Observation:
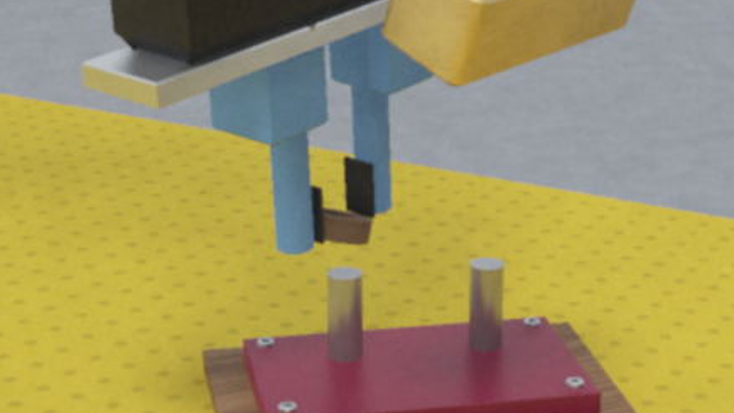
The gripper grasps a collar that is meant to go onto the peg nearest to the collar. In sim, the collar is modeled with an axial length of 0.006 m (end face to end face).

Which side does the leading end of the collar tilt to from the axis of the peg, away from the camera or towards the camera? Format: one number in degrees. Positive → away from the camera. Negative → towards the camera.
-12
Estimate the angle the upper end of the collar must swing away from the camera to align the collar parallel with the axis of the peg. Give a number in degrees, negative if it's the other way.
-12
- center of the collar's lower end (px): [333, 237]
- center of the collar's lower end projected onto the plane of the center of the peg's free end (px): [333, 270]
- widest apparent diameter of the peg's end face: 35 px
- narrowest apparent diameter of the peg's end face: 13 px
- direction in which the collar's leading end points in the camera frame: [-0.20, 0.97, 0.15]
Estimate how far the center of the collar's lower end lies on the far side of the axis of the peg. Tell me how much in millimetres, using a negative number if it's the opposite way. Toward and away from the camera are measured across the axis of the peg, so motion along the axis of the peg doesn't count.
2.0
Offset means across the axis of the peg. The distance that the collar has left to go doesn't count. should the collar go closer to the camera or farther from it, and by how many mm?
closer to the camera, 2.0 mm
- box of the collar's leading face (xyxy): [297, 229, 368, 245]
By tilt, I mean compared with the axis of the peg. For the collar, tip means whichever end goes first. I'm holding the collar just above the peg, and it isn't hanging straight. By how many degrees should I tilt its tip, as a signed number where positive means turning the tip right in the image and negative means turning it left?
11°
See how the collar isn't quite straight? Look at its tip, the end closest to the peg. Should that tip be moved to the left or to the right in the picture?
Right
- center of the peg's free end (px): [344, 273]
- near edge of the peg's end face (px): [344, 279]
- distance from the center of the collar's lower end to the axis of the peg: 3.5 mm
